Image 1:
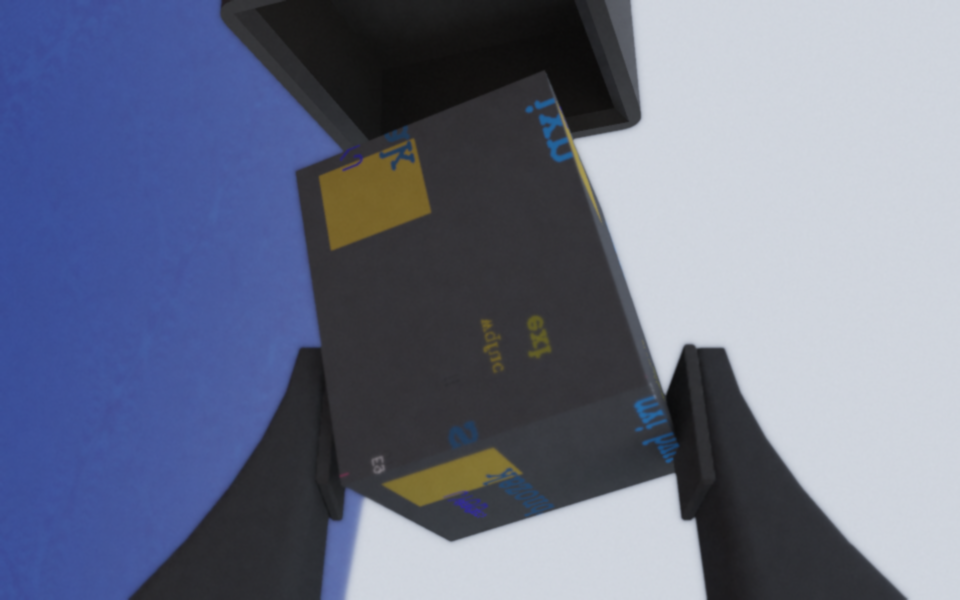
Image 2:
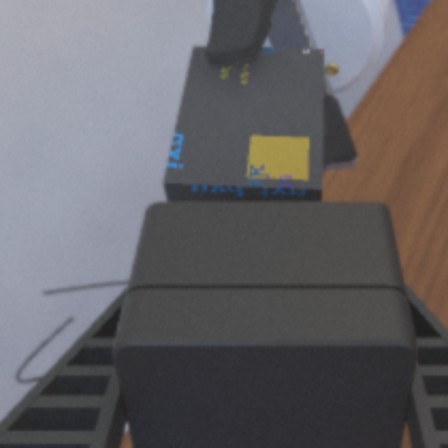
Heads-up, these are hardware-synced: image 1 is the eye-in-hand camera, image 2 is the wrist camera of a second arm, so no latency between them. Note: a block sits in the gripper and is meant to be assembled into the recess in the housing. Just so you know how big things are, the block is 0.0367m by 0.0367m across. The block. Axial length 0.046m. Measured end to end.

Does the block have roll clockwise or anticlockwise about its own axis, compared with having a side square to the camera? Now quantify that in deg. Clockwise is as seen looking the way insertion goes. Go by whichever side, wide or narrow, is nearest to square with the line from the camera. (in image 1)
anticlockwise, 11°
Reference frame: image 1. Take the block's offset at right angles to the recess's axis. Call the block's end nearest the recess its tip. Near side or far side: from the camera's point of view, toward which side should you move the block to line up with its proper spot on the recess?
Near side
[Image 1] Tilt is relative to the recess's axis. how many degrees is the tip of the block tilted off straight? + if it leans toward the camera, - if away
-8°
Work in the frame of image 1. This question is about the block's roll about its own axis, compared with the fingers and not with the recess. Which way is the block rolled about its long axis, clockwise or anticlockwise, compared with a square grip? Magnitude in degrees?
anticlockwise, 19°
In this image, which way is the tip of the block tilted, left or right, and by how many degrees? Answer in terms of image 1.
Left, 11 degrees
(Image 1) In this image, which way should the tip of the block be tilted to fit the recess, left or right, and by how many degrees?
Right, 11 degrees
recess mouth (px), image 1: (450, 73)
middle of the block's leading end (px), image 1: (461, 190)
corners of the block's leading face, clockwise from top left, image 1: (294, 170), (544, 70), (601, 207), (398, 282)
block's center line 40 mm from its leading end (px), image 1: (523, 435)
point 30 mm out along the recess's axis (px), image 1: (451, 253)
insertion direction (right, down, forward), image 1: [-0.02, -0.93, 0.37]
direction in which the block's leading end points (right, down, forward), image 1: [-0.21, -0.85, 0.48]
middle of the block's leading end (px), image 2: (246, 228)
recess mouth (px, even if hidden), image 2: (268, 285)
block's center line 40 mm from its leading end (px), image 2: (259, 105)
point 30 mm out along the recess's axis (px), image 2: (269, 191)
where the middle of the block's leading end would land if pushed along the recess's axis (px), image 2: (243, 286)
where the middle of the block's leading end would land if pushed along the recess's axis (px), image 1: (460, 93)
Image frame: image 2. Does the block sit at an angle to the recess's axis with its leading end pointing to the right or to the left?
left
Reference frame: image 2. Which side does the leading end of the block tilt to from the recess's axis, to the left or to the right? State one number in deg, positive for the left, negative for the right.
3
